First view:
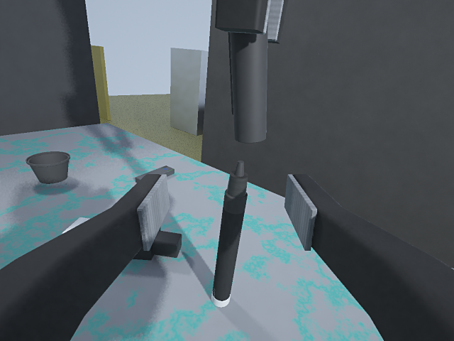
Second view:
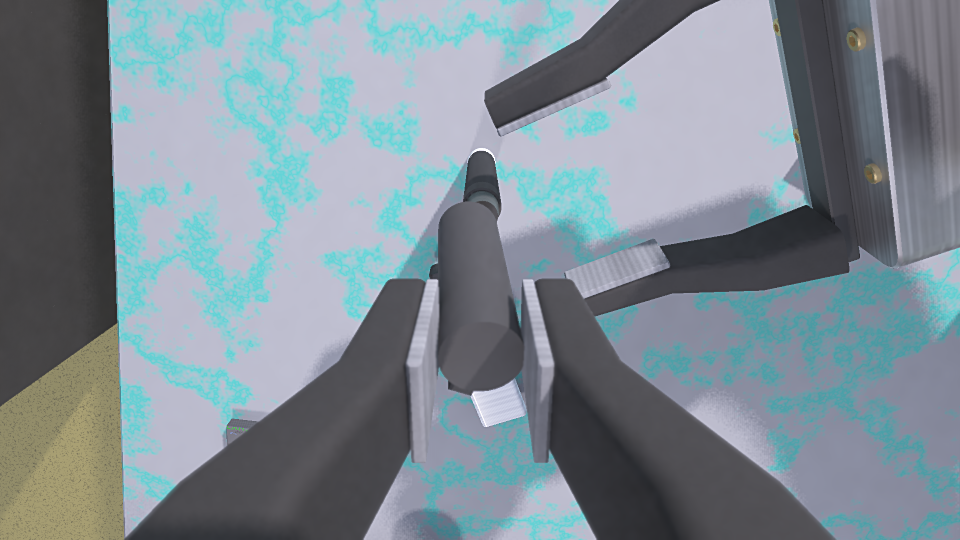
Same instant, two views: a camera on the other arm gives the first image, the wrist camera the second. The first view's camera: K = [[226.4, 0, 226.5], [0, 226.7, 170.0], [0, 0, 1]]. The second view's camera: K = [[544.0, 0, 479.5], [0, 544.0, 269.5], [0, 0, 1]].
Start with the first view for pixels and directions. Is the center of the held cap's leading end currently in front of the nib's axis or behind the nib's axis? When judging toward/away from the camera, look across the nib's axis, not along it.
behind

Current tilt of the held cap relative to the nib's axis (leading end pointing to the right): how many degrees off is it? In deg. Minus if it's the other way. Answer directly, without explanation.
10

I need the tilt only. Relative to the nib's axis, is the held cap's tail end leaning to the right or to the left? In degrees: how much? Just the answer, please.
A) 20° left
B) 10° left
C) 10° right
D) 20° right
B
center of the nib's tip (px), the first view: (240, 161)
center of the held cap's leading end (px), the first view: (250, 138)
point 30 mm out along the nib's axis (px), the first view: (250, 100)
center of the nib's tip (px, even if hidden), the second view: (482, 222)
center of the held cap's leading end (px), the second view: (467, 228)
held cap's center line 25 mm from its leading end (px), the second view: (473, 276)
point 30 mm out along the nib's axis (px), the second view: (482, 258)
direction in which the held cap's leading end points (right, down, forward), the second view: [-0.07, -0.49, 0.87]
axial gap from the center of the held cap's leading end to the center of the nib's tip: 11.7 mm
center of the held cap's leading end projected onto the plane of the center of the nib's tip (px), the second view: (468, 217)
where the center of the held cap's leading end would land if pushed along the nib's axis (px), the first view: (246, 160)
